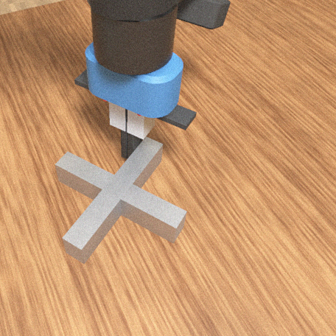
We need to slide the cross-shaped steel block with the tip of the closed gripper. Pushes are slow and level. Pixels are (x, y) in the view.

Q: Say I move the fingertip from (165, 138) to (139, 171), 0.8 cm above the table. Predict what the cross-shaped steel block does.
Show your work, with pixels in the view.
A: In the view, it goes mostly down.
The center of mass is at (117, 195).
The push's line passes through the center of mass.
Pushing down, through the center of mass, slides it with almost no turn.
Answer: It slides along with almost no turn.
